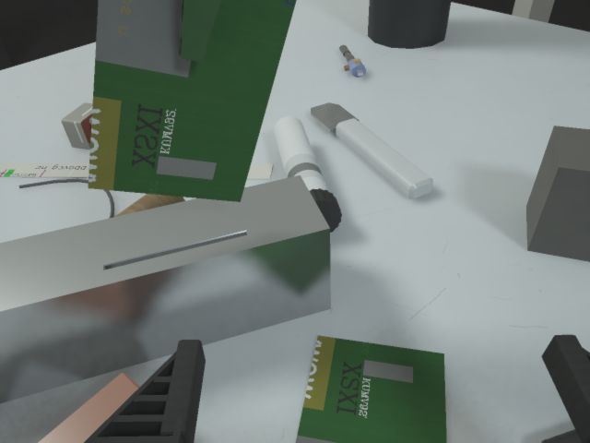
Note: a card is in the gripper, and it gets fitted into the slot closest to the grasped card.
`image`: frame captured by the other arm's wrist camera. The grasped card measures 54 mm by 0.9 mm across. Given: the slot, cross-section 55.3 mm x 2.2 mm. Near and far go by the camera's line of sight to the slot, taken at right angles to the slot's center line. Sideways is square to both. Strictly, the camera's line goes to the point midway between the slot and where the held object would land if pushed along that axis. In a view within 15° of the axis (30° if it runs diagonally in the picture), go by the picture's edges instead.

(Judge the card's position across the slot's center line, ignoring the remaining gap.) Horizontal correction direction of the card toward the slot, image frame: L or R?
L
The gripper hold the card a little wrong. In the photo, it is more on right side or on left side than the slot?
Right side
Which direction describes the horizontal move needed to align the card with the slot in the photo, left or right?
Left
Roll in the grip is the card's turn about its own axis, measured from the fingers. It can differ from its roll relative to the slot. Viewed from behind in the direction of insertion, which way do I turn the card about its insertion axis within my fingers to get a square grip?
Anticlockwise
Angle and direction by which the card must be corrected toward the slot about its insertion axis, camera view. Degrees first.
2.1° counterclockwise
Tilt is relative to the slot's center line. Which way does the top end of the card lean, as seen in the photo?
Right
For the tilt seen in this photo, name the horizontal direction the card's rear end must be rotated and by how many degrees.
Left, 20.7°
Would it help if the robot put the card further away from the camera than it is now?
No
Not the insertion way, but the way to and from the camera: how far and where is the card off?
4 mm too far from the camera
